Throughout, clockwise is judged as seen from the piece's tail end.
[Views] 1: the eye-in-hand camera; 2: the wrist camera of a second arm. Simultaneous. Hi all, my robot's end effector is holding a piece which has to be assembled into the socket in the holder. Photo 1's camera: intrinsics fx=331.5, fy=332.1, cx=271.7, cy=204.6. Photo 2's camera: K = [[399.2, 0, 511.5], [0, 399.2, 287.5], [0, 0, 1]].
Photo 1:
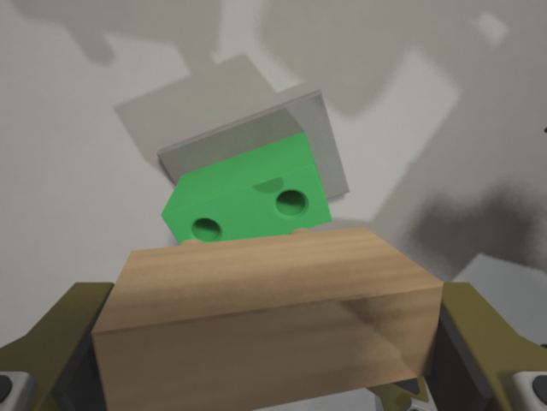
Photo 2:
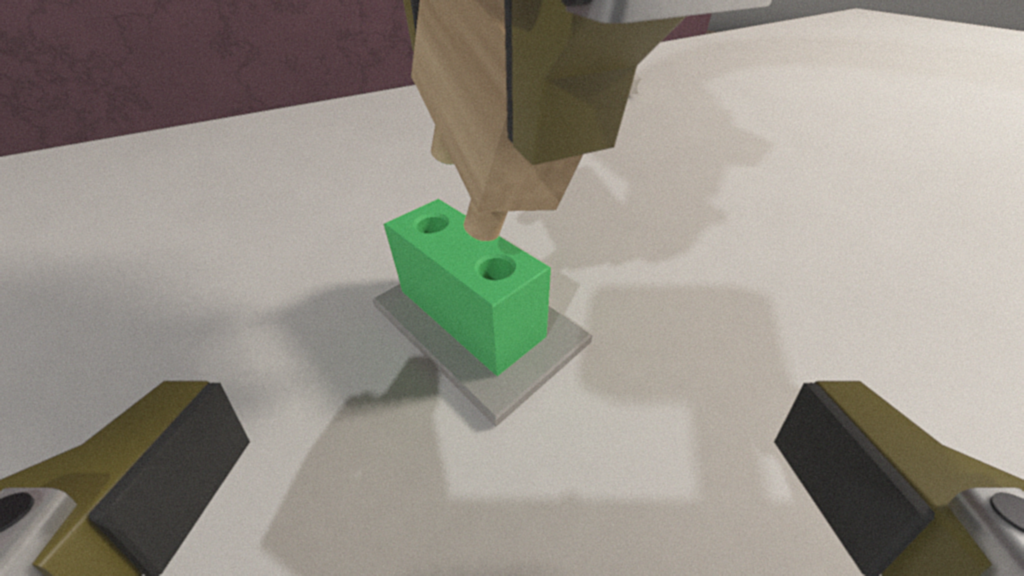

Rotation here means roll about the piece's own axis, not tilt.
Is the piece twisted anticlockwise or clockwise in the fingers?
Anticlockwise
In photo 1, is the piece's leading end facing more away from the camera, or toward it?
Away
